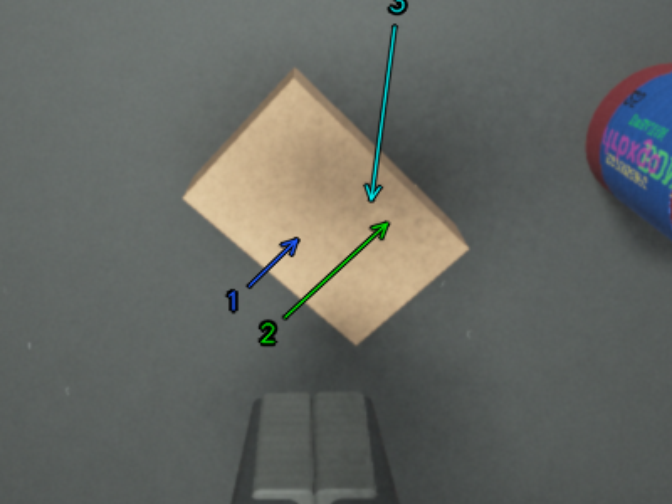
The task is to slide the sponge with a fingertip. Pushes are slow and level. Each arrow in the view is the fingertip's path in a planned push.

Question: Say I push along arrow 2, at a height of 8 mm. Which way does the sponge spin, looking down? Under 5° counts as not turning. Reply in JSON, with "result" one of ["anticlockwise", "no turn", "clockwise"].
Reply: {"result": "anticlockwise"}
